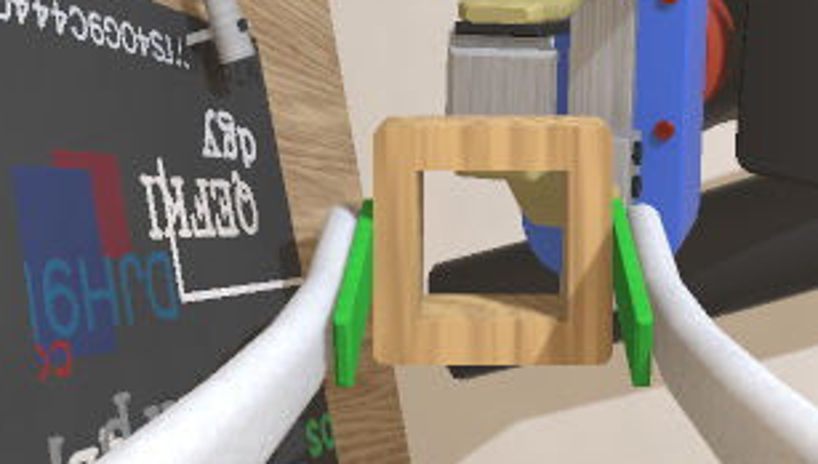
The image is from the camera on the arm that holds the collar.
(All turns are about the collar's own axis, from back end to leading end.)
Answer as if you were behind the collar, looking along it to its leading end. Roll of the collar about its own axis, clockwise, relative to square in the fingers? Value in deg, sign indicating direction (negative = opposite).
0.0
